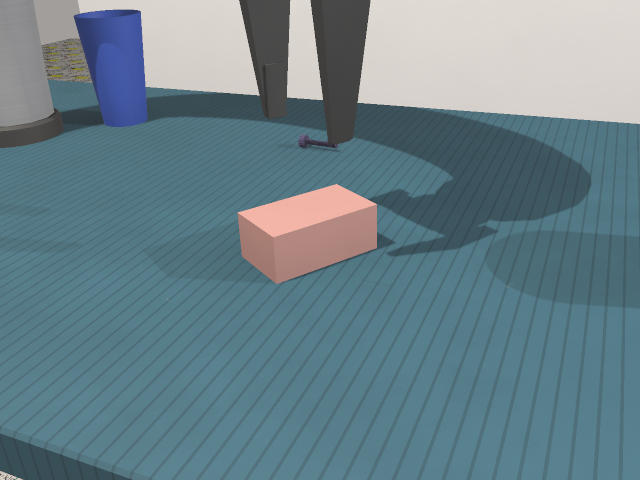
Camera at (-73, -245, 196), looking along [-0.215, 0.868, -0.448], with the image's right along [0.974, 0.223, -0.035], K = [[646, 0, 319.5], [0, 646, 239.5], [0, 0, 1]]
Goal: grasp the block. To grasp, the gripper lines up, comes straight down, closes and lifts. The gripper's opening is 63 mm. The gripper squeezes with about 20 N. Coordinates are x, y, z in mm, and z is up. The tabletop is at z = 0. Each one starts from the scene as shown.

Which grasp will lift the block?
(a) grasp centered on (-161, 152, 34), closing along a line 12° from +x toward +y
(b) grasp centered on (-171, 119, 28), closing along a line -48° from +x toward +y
(b)

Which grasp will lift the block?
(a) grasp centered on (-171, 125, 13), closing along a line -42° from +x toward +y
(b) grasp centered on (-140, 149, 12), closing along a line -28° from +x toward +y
(a)

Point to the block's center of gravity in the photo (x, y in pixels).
(308, 230)

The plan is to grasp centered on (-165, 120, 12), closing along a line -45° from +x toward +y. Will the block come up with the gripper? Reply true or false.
true

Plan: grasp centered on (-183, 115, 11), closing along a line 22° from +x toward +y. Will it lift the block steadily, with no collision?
No.

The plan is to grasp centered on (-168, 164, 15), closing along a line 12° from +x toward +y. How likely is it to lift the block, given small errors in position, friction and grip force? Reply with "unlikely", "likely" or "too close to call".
unlikely
